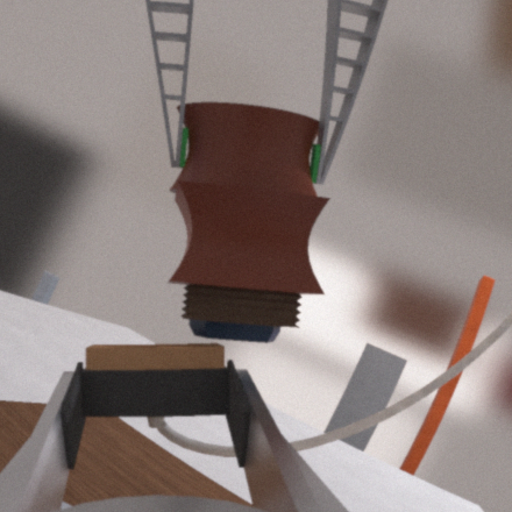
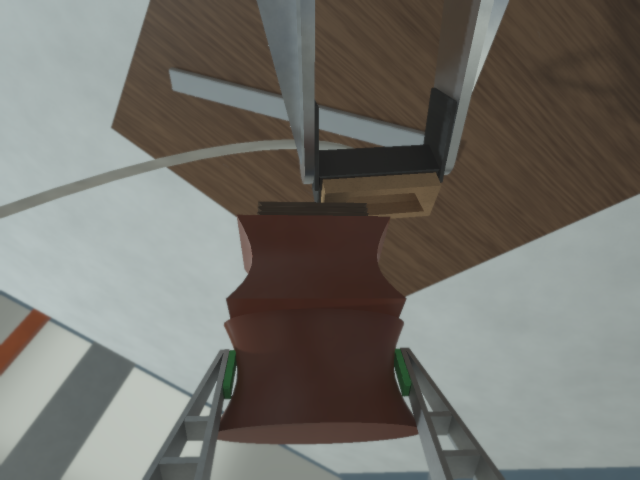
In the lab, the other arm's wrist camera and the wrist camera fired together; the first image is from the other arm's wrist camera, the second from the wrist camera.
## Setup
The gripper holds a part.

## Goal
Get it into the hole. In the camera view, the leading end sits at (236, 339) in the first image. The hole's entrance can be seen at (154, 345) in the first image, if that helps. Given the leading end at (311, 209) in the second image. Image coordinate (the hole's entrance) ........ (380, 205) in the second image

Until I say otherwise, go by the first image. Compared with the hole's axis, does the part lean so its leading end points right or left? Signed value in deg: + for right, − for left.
-6
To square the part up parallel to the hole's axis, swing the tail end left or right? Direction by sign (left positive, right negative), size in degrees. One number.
6
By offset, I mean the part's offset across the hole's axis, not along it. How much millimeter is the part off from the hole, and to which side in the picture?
29.3 mm to the right
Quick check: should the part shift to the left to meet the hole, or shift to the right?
It should shift to the left.
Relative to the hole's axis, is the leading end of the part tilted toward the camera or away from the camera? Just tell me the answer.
away
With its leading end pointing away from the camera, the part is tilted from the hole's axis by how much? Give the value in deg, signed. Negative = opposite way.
2
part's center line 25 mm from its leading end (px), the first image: (242, 270)
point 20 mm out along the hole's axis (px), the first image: (154, 290)
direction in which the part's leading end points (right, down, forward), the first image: [-0.09, 0.99, -0.07]
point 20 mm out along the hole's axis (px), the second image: (392, 243)
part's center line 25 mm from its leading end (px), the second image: (313, 258)
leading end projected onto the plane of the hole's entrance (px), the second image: (311, 206)
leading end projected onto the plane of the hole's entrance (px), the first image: (236, 344)
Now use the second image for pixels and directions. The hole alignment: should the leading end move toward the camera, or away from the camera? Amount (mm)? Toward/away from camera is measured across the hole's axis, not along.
9.9 mm away
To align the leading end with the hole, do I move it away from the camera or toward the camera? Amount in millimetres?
9.9 mm away
